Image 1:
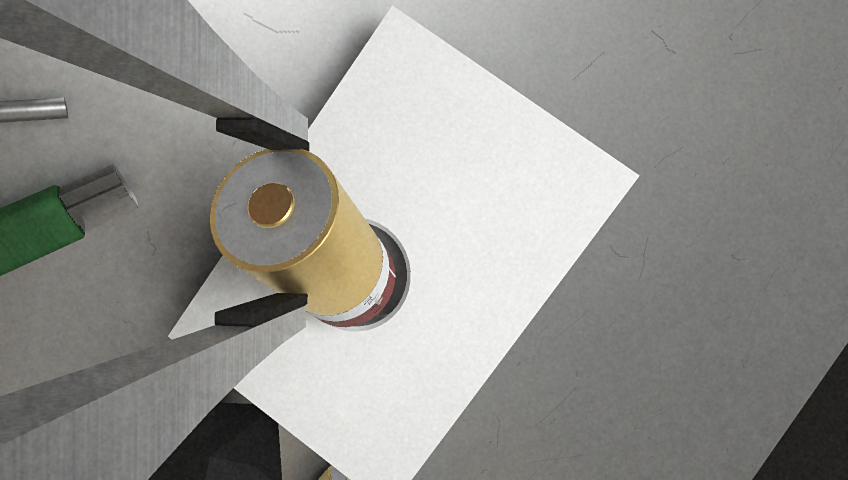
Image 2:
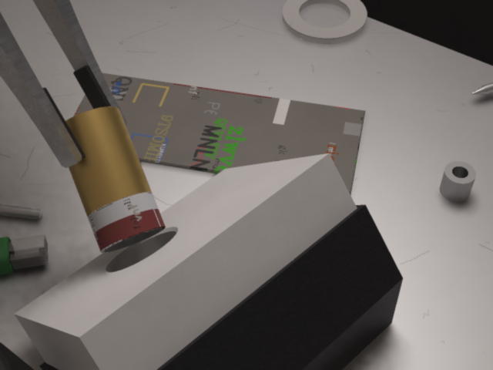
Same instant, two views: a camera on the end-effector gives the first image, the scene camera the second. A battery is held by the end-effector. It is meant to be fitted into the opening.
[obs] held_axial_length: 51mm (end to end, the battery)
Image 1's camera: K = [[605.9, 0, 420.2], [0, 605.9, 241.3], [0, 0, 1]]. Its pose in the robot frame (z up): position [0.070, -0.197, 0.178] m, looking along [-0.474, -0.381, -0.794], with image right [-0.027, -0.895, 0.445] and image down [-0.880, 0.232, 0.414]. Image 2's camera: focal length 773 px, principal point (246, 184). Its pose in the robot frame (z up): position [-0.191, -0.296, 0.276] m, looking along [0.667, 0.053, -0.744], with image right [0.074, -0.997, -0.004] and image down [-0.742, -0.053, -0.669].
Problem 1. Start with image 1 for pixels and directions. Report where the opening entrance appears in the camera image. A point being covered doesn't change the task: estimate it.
(354, 274)

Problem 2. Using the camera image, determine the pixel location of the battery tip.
(347, 279)

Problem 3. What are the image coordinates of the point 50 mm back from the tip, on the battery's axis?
(272, 206)

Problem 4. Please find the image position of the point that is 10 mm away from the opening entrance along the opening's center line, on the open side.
(344, 277)

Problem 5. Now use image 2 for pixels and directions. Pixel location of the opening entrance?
(142, 249)

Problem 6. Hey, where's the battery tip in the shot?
(133, 240)

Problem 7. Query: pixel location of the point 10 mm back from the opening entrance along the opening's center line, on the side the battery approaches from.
(128, 226)

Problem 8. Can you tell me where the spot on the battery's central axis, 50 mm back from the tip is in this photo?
(87, 120)

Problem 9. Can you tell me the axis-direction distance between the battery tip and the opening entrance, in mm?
4.6 mm

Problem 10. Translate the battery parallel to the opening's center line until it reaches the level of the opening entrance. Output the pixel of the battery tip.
(139, 250)

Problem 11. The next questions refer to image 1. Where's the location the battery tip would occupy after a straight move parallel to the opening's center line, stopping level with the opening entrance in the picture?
(352, 277)

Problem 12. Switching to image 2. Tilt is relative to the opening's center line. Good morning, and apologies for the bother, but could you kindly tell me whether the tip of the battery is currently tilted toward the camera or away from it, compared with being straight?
Toward

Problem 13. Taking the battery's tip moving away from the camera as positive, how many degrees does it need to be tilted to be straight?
19°

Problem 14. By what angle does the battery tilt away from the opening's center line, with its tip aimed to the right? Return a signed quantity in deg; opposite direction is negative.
-9

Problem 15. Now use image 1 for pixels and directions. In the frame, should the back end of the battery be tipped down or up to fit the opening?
down

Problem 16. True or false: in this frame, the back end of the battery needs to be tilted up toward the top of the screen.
False
